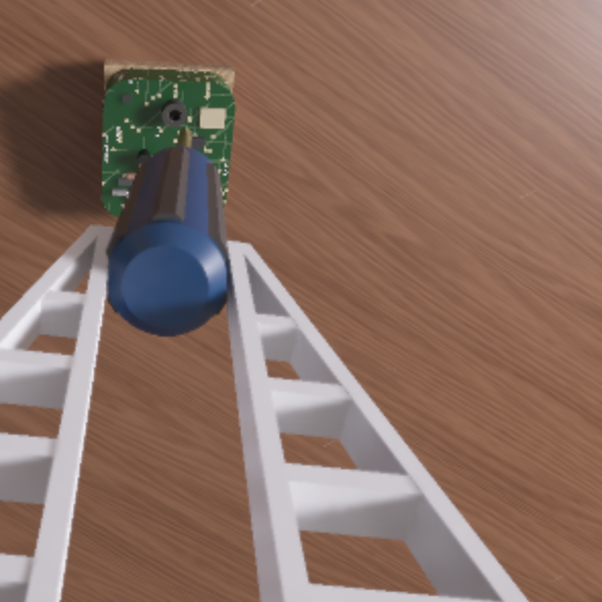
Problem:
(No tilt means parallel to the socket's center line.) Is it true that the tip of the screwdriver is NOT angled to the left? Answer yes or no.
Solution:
yes
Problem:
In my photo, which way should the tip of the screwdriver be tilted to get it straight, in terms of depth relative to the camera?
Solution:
Toward the camera
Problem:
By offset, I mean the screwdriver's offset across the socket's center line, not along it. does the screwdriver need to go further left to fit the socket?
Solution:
yes
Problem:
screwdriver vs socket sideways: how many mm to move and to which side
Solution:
3 mm, left
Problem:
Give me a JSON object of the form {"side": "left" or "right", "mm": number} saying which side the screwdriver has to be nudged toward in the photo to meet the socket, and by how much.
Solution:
{"side": "left", "mm": 3}
